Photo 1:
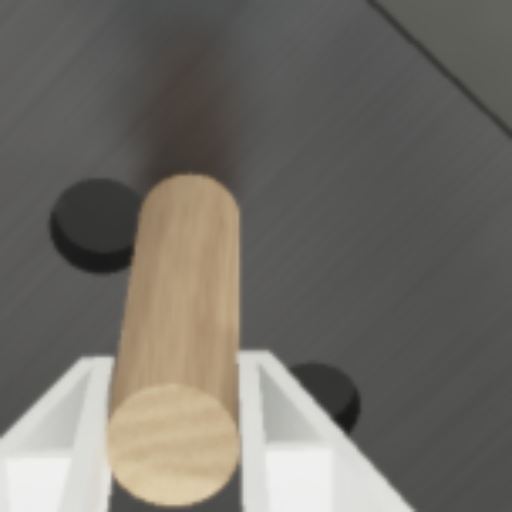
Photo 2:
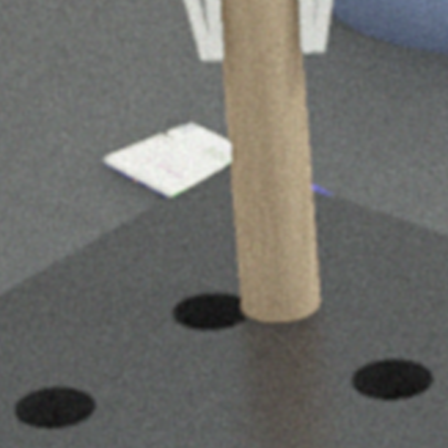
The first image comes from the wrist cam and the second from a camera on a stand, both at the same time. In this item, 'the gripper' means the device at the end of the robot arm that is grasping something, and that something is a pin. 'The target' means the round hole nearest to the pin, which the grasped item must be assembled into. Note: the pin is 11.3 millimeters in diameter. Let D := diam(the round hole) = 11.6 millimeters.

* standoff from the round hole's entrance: 0.000 m
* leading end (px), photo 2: (280, 303)

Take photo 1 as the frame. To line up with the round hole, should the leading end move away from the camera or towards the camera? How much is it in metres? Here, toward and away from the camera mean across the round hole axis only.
0.002 m away
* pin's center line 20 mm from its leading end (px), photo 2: (271, 179)
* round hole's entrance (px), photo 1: (100, 226)

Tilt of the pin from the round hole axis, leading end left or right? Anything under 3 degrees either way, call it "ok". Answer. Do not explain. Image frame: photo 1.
ok
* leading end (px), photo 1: (189, 222)
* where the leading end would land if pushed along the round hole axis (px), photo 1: (189, 221)
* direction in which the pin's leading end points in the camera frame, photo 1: [0.04, -0.42, 0.91]
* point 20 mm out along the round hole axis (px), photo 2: (204, 188)
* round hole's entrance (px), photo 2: (211, 311)
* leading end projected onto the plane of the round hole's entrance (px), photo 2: (280, 304)
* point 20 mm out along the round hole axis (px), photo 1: (90, 294)
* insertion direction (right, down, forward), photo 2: [0.06, 0.94, 0.35]

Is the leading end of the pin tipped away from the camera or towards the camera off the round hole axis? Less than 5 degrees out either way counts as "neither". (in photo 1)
neither
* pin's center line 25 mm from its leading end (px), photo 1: (183, 305)
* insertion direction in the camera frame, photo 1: [0.02, -0.43, 0.90]

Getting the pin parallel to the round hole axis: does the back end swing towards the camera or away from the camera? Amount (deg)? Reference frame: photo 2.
1 degree towards

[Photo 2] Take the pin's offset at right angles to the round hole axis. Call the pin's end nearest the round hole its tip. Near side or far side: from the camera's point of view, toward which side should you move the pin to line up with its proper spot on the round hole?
Near side
